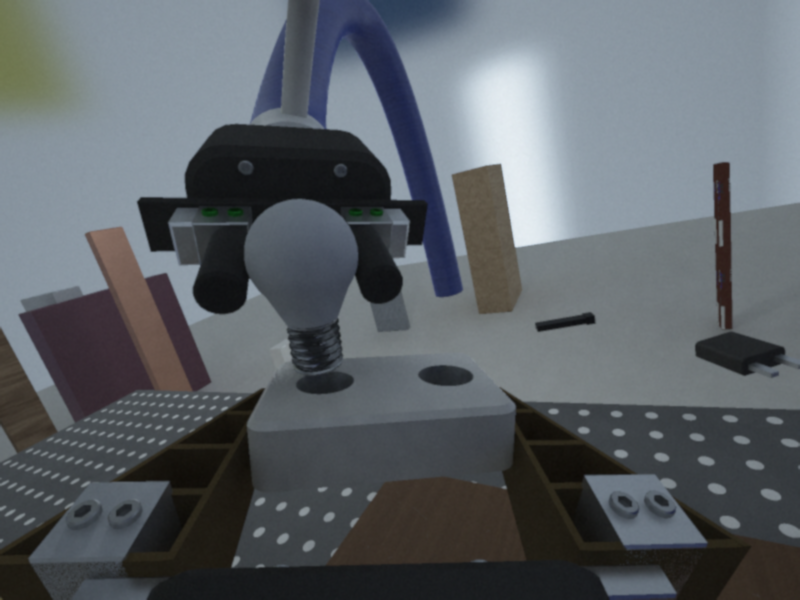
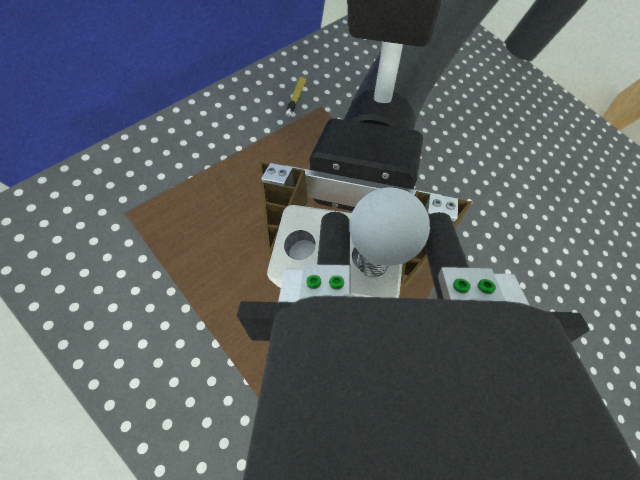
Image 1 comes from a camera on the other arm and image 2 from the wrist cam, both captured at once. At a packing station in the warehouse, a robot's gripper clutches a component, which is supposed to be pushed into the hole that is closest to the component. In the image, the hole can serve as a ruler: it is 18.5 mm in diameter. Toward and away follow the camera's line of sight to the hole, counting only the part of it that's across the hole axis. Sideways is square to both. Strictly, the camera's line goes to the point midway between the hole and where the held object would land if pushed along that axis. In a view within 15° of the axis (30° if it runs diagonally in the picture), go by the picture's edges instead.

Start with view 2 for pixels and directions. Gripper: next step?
Tilt the component's rear end 11° closer to the camera, pivoting on its leading end. Shift the component 3.2 mm left and 5.0 mm farther from the camera. Then push it straight in.
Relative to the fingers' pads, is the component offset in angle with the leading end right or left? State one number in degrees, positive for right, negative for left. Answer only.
-5
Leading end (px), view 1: [318, 363]
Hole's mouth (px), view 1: [325, 381]
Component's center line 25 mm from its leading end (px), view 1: [308, 293]
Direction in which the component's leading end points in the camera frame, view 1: [0.05, 0.93, 0.36]
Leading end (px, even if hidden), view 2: [372, 263]
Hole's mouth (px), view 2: [368, 255]
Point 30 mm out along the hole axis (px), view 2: [373, 236]
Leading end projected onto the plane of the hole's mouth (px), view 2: [371, 265]
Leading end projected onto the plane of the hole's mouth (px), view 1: [319, 375]
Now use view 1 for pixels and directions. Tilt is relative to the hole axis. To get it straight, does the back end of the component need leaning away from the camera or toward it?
Away from the camera
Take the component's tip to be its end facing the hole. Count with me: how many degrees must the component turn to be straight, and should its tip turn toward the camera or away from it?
10 degrees, toward the camera.
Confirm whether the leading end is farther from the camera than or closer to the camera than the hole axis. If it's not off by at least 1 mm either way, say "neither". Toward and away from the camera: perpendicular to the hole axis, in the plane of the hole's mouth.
Farther
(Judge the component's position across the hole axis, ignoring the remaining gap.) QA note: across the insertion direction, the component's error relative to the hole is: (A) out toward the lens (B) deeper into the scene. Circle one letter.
B
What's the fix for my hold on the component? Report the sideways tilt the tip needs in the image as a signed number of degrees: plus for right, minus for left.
-5°
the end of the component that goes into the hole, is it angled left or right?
right
